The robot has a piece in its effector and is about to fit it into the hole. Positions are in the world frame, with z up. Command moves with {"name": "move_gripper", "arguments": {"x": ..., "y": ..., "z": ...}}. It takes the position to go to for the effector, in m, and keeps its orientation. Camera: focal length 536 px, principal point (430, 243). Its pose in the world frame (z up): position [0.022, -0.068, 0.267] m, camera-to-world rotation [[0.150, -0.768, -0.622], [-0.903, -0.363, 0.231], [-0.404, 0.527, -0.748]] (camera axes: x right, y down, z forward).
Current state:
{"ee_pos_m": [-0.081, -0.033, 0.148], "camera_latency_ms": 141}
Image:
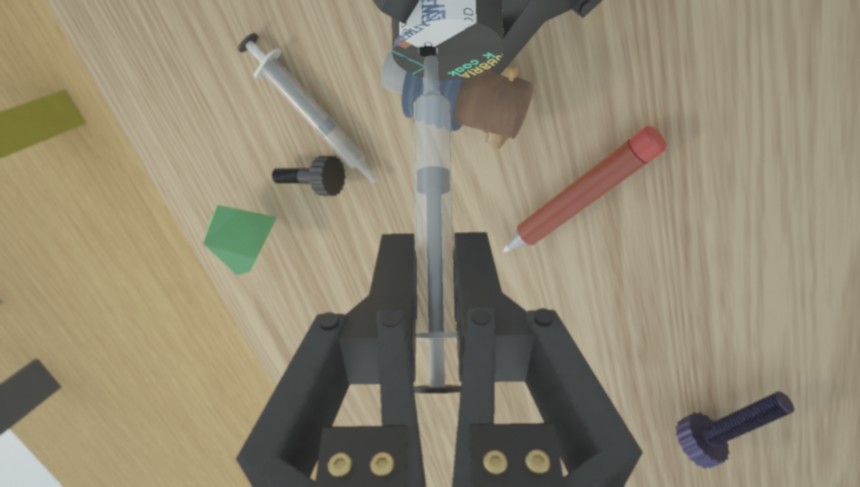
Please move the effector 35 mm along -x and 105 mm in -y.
{"name": "move_gripper", "arguments": {"x": -0.116, "y": -0.138, "z": 0.148}}
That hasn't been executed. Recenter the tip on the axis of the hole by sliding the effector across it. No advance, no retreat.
{"name": "move_gripper", "arguments": {"x": -0.080, "y": -0.032, "z": 0.150}}
